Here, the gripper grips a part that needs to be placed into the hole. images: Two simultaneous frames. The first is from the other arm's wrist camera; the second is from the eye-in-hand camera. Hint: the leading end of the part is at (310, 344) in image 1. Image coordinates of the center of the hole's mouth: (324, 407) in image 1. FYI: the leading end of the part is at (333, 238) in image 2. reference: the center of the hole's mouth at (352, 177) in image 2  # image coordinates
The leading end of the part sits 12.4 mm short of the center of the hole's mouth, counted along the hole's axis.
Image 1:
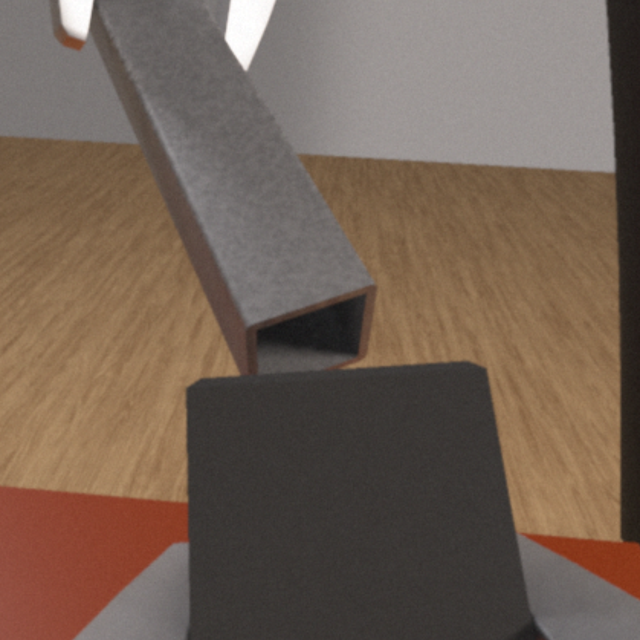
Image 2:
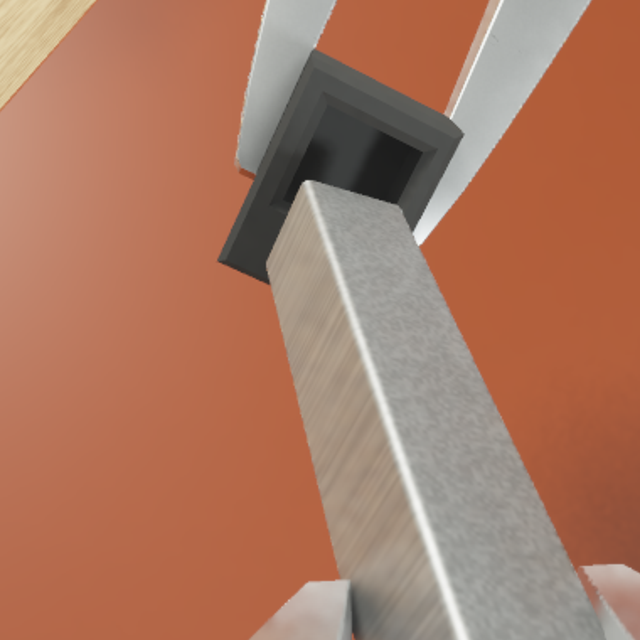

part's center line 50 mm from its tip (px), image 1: (201, 132)
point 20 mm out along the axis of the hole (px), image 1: (311, 269)
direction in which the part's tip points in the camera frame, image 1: [0.37, 0.74, -0.56]
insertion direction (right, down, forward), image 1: [0.06, 0.91, -0.40]
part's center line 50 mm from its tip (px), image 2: (402, 432)
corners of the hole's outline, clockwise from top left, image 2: (327, 105), (424, 153), (376, 246), (282, 201)
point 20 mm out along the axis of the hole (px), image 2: (354, 199)
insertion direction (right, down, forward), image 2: [-0.05, -0.32, 0.95]
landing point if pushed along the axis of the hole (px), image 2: (334, 222)
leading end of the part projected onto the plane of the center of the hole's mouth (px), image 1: (317, 426)
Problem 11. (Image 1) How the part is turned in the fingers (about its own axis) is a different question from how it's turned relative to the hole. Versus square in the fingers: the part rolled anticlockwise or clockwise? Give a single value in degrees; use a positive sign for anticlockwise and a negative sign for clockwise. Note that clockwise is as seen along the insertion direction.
-29
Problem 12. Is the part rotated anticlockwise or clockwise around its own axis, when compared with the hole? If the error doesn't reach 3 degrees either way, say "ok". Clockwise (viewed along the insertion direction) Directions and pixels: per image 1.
anticlockwise
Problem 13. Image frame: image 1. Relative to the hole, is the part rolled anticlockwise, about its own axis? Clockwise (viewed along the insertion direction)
yes
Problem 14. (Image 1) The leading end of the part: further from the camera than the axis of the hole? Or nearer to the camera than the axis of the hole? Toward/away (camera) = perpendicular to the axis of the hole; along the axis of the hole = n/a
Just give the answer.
further
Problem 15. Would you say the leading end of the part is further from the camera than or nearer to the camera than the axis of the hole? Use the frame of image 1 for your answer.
further
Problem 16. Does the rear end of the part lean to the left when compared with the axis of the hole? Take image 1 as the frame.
yes
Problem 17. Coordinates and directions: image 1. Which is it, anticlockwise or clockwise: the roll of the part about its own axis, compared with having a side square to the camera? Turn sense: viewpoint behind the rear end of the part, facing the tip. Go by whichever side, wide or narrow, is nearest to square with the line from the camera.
anticlockwise
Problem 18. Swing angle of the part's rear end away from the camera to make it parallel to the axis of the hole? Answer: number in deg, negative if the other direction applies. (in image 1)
-12
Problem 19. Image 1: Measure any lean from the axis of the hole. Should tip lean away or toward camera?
away
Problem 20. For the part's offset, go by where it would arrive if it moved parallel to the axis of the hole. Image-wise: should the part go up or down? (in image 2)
Up
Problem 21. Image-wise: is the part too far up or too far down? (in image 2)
Too far down
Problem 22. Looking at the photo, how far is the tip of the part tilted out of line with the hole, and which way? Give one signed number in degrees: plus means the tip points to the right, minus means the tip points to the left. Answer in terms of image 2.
-11°
